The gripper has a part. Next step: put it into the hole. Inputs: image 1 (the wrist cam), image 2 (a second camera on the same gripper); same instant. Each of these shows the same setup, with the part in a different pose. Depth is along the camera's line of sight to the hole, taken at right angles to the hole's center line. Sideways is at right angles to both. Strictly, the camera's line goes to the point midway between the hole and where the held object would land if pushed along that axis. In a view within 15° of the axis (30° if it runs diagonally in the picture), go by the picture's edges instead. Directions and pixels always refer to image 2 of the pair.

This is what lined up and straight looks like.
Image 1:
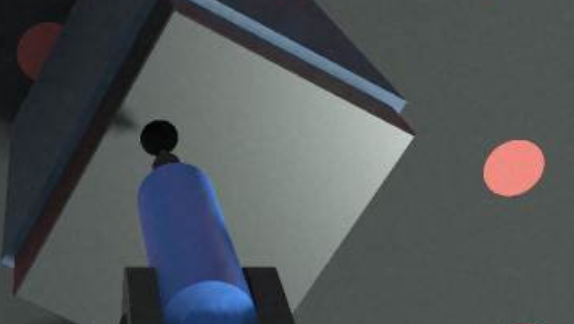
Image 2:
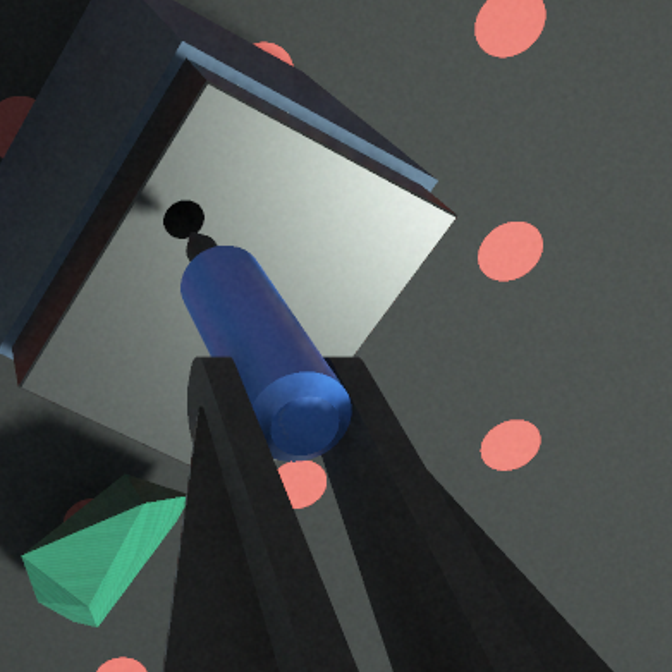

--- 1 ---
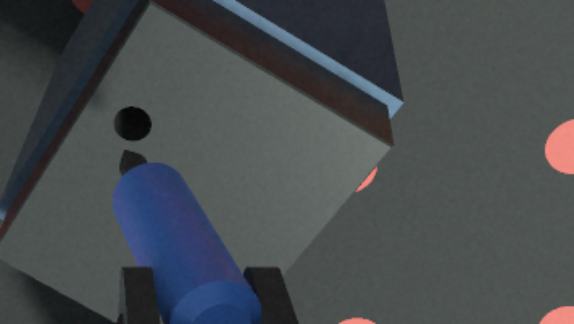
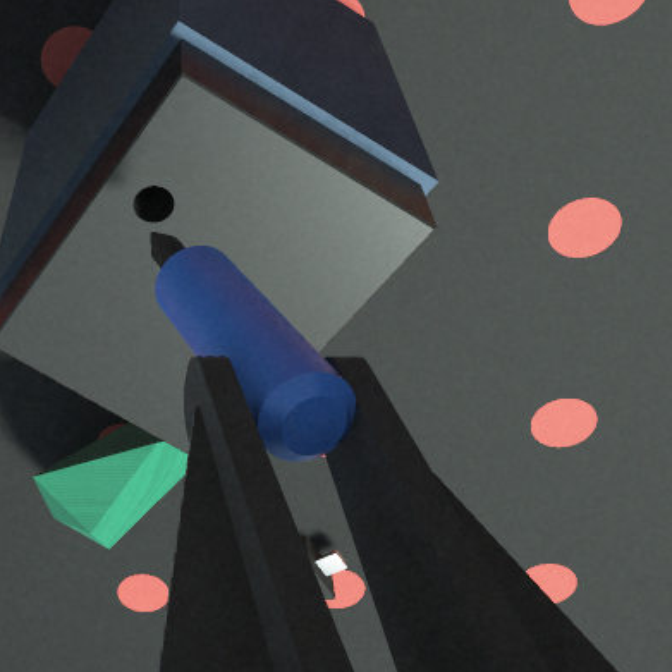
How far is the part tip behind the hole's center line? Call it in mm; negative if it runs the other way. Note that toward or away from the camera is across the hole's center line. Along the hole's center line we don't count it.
0.0

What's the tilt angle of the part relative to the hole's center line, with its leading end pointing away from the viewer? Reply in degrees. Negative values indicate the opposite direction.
6

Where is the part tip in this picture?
[152, 233]

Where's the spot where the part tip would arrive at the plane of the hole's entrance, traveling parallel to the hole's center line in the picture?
[153, 204]

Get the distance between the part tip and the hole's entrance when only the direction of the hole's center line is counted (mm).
10.4 mm

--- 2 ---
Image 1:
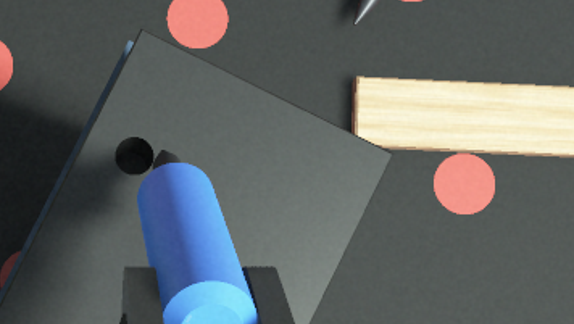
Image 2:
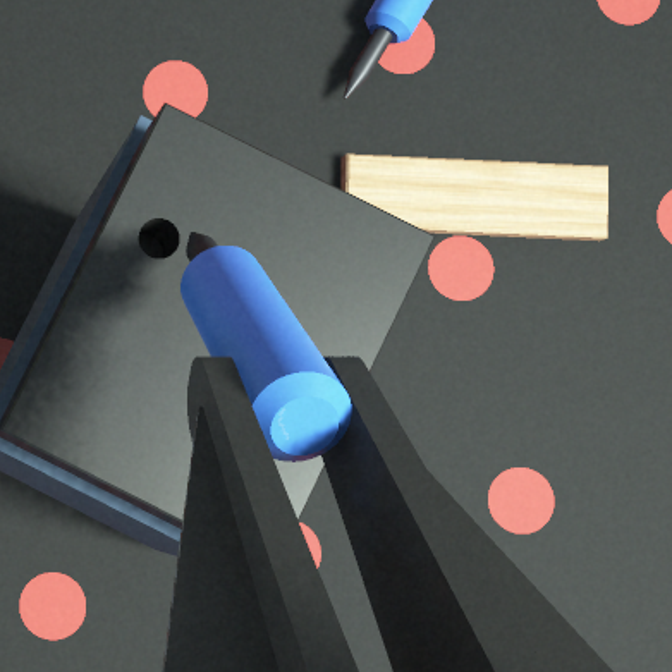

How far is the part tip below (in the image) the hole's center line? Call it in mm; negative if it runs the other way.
0.0

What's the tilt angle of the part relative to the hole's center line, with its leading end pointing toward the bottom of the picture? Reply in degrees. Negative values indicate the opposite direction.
-31

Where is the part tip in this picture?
[192, 233]

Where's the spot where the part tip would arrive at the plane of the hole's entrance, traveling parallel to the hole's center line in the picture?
[186, 238]

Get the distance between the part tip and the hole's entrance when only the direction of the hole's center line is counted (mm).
3.6 mm

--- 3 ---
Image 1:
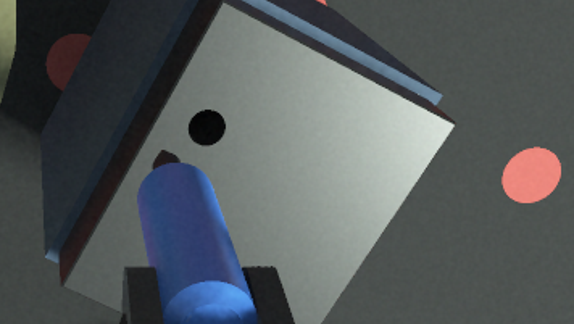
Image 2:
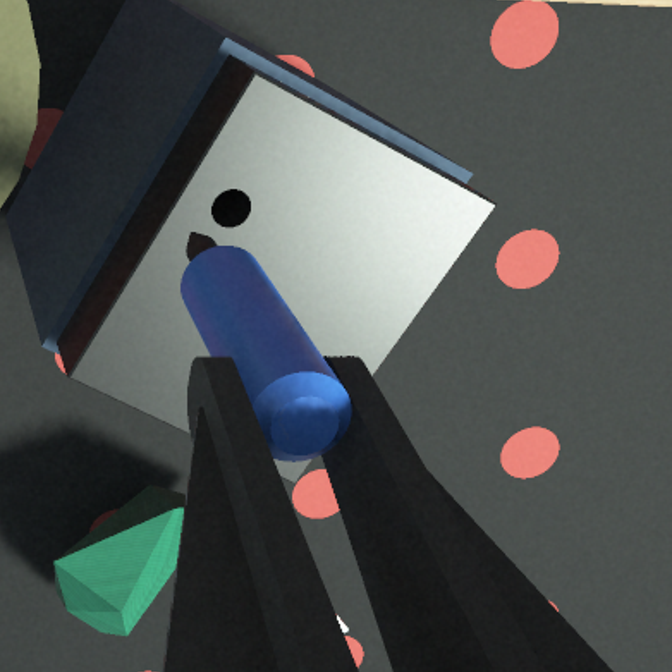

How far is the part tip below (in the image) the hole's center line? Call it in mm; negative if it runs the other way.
0.5

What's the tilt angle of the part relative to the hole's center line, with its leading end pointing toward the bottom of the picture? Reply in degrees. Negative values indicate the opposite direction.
-2

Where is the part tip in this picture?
[192, 233]

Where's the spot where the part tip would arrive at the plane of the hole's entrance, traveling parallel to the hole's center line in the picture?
[176, 211]

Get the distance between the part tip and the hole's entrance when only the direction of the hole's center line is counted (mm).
11.8 mm

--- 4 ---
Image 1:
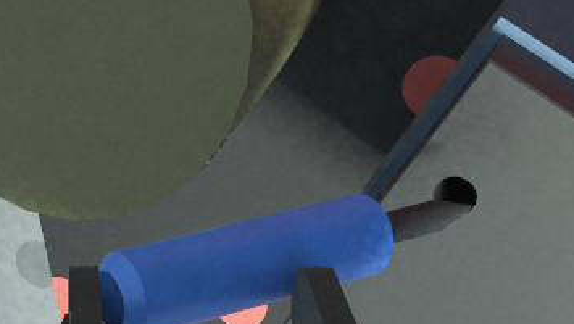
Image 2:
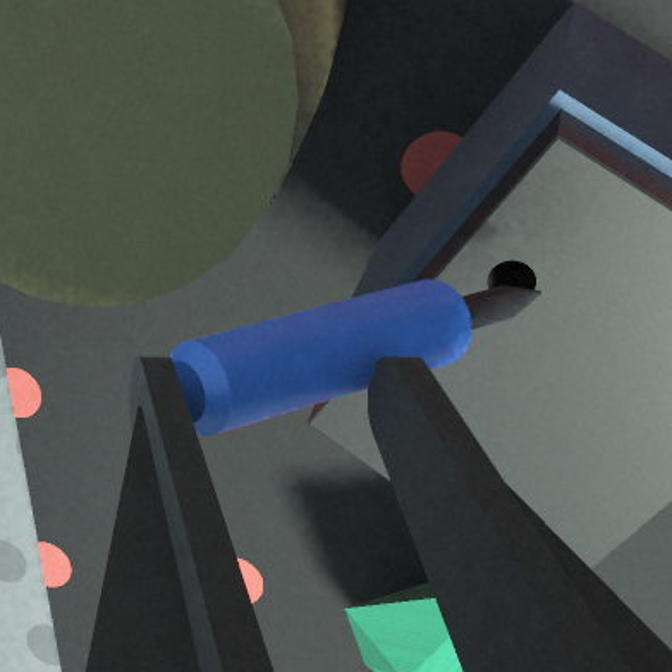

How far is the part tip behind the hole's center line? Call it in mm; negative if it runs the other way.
-3.0

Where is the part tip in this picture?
[539, 292]

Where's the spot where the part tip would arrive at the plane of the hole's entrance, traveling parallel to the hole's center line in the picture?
[543, 265]

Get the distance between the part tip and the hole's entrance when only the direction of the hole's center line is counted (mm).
11.6 mm
